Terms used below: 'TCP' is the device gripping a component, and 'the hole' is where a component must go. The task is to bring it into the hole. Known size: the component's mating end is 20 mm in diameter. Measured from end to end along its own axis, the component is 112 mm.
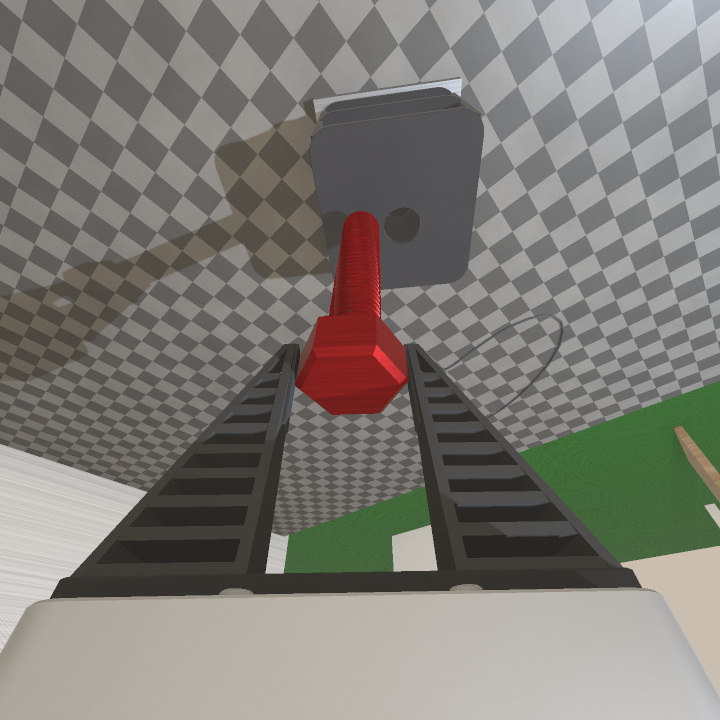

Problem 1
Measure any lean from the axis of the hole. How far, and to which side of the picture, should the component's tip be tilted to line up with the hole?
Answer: 1.6° to the left
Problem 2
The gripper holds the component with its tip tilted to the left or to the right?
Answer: The tip is tilted to the right.
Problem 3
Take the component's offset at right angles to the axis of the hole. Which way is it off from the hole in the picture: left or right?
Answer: Left
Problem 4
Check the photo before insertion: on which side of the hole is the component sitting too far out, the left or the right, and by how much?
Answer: The left, 23 mm
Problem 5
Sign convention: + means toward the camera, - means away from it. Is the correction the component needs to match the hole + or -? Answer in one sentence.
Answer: The correction is -.
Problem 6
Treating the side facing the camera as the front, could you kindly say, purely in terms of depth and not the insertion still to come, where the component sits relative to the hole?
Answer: In front of it
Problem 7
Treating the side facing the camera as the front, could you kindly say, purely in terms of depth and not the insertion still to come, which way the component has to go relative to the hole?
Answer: Toward the back
